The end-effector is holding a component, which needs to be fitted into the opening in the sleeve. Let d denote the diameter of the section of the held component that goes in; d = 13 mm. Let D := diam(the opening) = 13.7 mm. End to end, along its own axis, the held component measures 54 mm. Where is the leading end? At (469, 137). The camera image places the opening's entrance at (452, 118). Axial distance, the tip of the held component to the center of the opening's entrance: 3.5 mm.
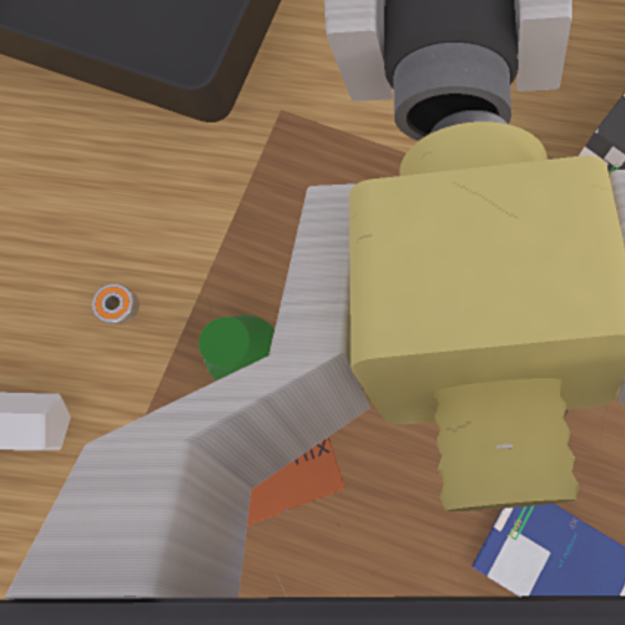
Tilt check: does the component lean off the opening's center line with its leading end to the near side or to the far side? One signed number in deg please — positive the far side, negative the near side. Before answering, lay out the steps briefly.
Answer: If it were straight, the component would be seen about 62° from end-on
It's seen about 52° from end-on
Its rear end leans 62 - 52 = 10° to the near side, so its leading end points to the far side
=> +10
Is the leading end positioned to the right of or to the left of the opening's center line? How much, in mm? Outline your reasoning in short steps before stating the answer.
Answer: Leading end at (469, 137), opening at (452, 118)
Gap along the axis ≈ 3.5 mm
Pushed straight in, it lands at (468, 117)
Its miss has a component of 16.0 px right
Scale that way ≈ 6.44 px/mm
Offset = 16.0 / 6.44 = 2.5 mm
=> right, 2.5 mm
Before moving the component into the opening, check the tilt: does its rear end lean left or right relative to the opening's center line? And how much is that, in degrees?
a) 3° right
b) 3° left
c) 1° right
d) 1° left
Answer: a
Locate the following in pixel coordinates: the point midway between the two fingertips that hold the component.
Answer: (484, 219)
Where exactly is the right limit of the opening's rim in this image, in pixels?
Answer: (496, 116)
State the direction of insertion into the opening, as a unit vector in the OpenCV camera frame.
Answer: [-0.02, -0.97, 0.26]
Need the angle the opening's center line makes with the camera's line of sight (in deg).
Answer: 61°
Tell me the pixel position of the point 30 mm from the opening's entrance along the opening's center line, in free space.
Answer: (458, 306)
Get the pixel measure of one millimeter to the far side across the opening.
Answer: 3.2
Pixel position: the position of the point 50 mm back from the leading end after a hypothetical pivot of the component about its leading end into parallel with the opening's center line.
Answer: (481, 475)
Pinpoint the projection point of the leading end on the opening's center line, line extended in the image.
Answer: (453, 138)
